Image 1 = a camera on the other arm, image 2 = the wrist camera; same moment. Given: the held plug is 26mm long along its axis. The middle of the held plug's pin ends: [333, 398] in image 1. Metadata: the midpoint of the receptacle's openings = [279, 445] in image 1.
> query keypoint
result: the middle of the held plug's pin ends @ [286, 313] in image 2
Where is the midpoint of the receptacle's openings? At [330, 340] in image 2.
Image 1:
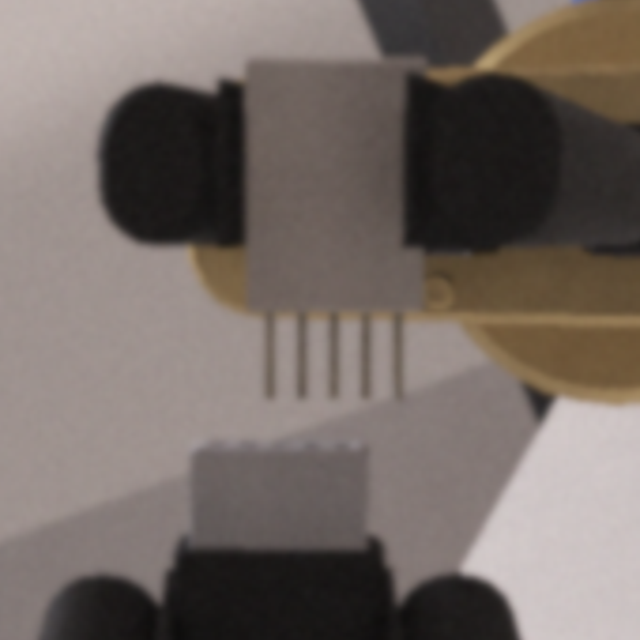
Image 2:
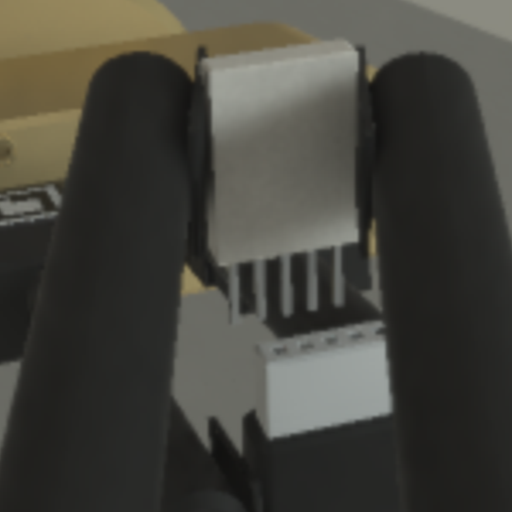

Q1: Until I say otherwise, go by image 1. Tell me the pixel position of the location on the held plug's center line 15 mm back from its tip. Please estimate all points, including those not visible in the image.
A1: [335, 209]

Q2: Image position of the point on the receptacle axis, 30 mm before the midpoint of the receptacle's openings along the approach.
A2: [280, 61]

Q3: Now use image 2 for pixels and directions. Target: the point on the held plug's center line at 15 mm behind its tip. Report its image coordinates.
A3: [282, 169]

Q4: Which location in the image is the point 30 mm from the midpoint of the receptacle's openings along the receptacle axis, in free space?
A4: [324, 50]

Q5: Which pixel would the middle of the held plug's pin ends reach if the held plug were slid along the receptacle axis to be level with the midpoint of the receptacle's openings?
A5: [287, 348]

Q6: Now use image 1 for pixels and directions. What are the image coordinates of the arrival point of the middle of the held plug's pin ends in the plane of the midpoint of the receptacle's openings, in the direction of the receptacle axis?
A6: [332, 445]

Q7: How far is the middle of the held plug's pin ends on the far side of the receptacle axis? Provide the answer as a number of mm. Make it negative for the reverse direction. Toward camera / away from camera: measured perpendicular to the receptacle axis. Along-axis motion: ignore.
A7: 0

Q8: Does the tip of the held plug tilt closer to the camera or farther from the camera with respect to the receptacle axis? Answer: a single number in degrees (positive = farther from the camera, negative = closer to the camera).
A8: 0

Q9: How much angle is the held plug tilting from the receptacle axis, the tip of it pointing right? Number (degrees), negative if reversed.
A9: 0

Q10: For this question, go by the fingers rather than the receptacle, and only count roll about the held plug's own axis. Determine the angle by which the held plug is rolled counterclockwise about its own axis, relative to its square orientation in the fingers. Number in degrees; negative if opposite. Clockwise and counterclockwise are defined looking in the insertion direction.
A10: 17

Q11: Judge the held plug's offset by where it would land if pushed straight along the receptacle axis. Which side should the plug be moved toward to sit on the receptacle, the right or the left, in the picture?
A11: left

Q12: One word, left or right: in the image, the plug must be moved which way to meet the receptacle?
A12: left

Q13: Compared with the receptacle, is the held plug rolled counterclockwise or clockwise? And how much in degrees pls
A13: 0°
